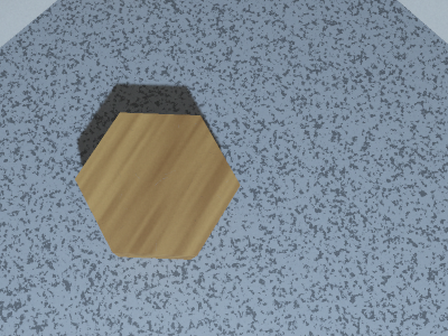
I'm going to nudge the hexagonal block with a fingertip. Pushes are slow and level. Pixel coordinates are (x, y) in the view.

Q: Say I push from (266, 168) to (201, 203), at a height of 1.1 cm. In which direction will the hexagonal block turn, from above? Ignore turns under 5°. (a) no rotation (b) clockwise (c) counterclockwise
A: b
